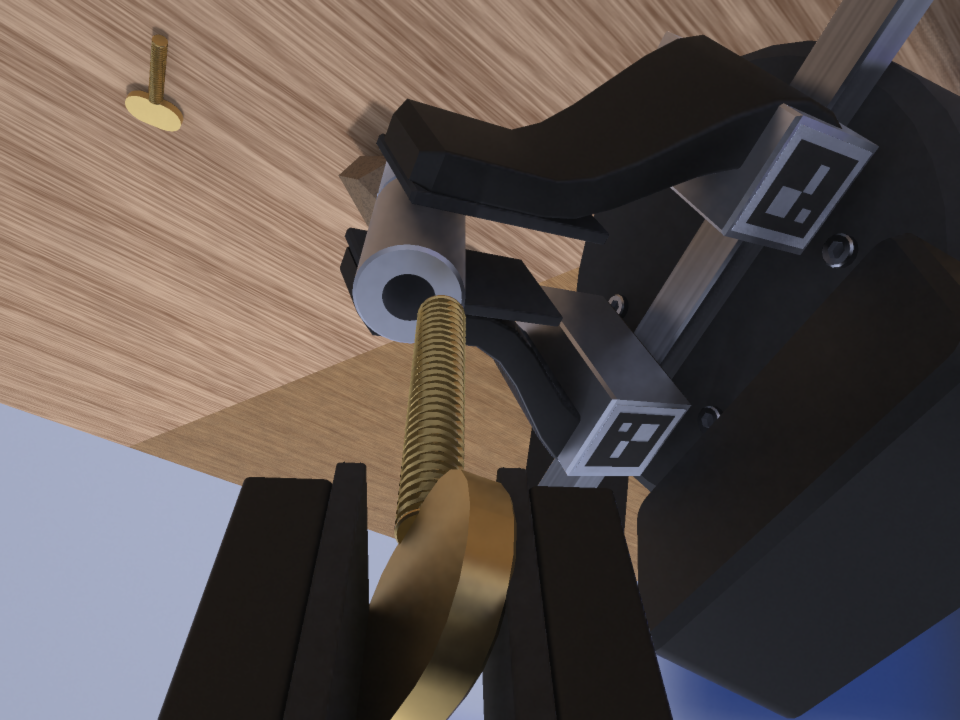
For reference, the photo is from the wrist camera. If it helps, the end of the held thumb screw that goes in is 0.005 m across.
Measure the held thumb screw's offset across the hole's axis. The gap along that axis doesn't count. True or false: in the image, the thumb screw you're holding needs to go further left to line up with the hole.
True
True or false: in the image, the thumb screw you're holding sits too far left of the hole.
False
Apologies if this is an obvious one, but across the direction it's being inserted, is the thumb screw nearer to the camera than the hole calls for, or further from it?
nearer
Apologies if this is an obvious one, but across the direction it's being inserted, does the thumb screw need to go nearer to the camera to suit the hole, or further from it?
further
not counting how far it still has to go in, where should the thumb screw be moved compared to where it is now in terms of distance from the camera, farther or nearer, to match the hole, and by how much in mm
farther, 1.6 mm
